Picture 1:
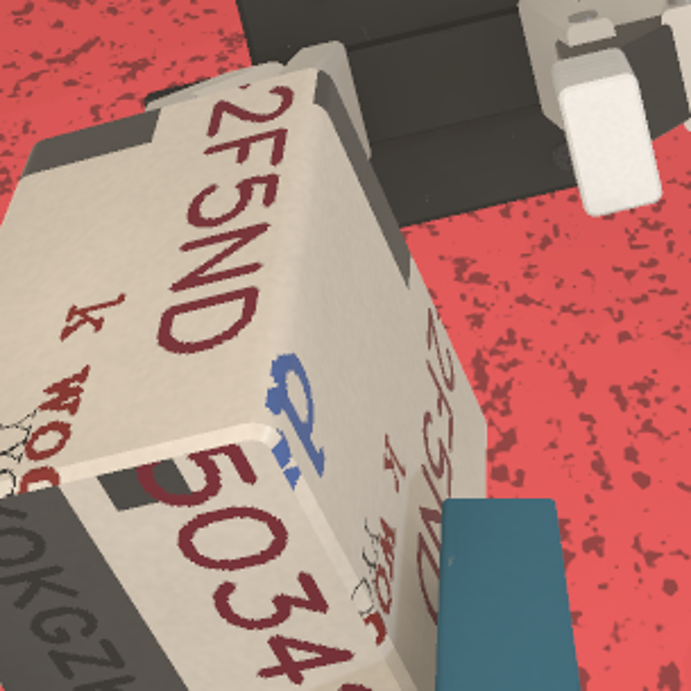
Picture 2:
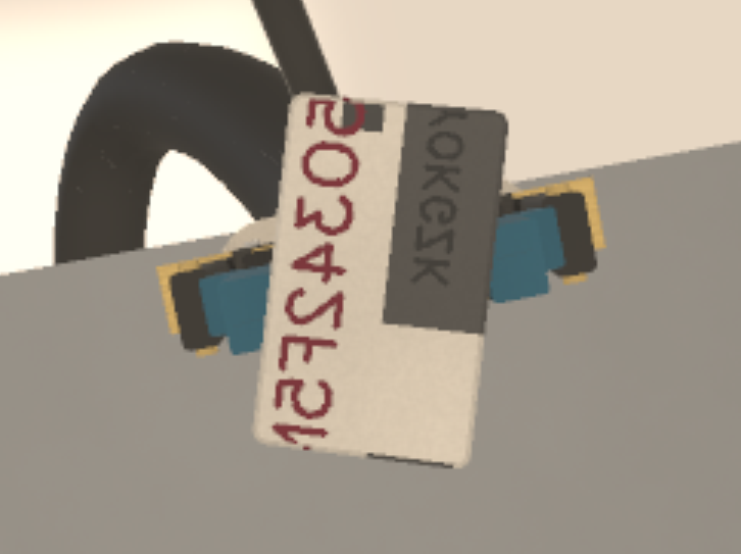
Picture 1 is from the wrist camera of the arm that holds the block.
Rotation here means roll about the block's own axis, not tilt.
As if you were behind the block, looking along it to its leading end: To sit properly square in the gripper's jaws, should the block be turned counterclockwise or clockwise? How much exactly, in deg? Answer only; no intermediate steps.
clockwise, 18°
